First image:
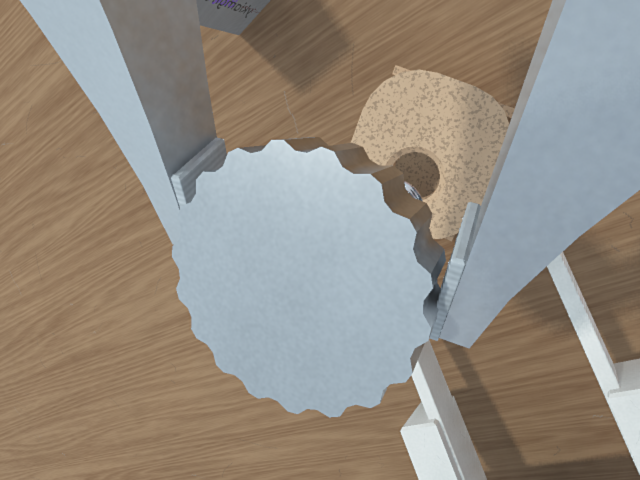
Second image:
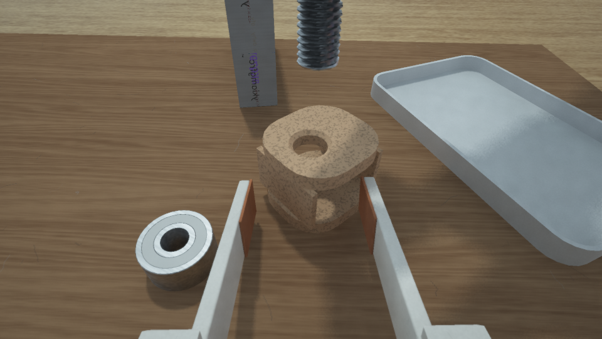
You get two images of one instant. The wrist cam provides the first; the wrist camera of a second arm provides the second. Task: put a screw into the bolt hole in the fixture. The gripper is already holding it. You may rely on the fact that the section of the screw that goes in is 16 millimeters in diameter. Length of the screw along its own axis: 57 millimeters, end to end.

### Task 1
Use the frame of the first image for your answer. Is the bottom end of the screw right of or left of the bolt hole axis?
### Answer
right
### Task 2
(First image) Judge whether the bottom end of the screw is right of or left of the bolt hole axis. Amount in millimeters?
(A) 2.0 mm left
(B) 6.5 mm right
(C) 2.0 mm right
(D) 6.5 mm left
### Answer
C
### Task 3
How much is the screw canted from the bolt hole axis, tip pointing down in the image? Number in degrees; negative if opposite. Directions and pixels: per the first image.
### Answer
2.3
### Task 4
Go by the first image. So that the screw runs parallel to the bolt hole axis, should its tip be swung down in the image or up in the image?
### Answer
up
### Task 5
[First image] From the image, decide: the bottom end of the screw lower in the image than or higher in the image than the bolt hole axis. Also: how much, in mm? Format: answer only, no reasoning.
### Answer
1.0 mm lower
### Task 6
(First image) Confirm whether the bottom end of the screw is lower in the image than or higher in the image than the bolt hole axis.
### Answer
lower
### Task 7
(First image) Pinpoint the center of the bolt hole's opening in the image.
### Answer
[413, 178]
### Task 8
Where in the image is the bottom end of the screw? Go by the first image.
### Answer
[393, 208]
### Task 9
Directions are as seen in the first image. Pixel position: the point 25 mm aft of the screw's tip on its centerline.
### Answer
[362, 231]
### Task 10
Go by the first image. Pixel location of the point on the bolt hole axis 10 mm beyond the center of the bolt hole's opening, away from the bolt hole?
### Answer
[407, 183]
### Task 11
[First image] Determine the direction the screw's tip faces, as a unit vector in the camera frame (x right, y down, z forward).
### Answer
[0.40, -0.25, 0.88]
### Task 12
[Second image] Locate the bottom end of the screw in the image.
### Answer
[317, 63]
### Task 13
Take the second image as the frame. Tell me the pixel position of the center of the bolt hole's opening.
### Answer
[310, 142]
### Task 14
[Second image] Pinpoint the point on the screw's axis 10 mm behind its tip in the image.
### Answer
[318, 35]
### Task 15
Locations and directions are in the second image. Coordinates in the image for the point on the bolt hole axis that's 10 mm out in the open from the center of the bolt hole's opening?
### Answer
[311, 125]
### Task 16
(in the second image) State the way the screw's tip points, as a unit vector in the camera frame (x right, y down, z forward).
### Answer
[0.01, 0.75, 0.66]
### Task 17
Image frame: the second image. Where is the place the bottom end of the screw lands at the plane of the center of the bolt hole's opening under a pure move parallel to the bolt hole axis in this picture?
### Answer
[313, 145]
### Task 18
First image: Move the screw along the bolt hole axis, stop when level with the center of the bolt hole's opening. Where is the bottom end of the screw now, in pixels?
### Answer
[419, 181]
